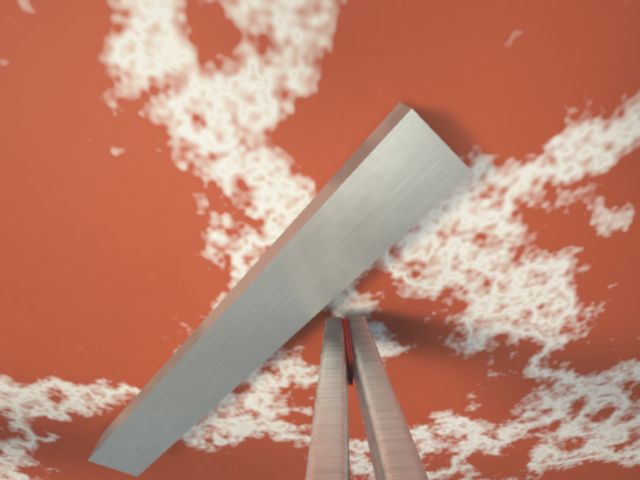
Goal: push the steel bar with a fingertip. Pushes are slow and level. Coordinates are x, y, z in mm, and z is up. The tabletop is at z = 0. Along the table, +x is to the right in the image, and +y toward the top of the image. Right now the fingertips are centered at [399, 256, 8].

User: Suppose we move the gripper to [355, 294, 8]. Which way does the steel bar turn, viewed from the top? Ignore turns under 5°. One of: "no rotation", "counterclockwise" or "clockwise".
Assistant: counterclockwise

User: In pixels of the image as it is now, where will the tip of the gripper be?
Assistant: [241, 261]

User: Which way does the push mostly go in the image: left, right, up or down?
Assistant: left
